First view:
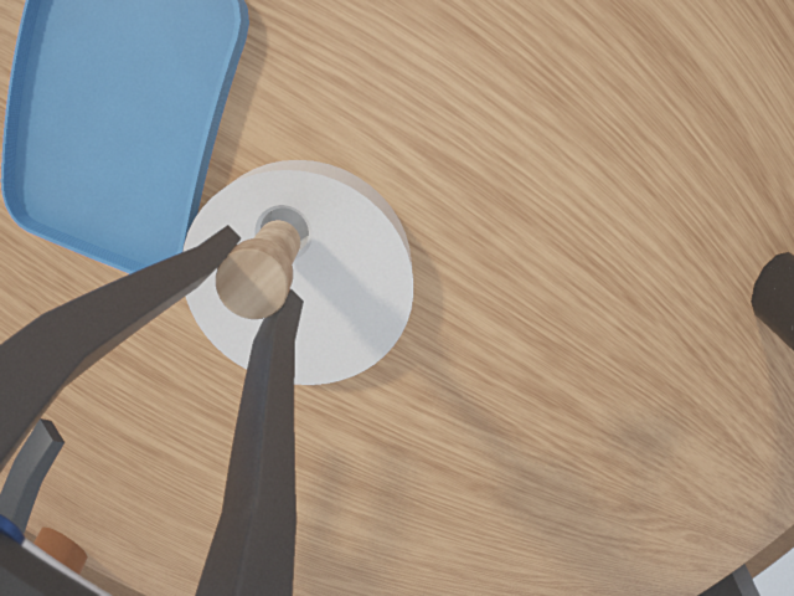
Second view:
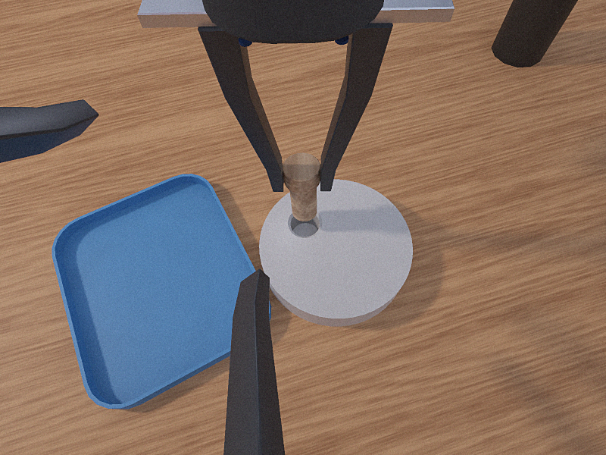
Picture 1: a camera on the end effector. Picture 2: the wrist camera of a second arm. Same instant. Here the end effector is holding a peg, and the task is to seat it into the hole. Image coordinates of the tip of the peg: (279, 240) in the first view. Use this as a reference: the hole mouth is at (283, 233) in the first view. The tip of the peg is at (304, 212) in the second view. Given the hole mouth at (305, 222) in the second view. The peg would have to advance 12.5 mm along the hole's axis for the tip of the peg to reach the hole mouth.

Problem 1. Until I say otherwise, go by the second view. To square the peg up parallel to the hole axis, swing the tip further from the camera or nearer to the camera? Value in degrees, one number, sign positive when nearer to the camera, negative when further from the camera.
-5

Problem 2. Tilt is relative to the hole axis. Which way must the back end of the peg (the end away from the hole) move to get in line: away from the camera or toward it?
Toward it
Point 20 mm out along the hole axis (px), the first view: (272, 250)
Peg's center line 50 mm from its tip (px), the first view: (251, 284)
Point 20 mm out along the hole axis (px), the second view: (304, 209)
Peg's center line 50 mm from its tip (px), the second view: (301, 167)
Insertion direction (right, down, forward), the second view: [0.03, 0.46, 0.89]
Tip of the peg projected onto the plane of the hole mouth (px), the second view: (305, 220)
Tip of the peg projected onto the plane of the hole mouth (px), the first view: (286, 230)

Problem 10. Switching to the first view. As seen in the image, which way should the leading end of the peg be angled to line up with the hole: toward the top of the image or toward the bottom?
top
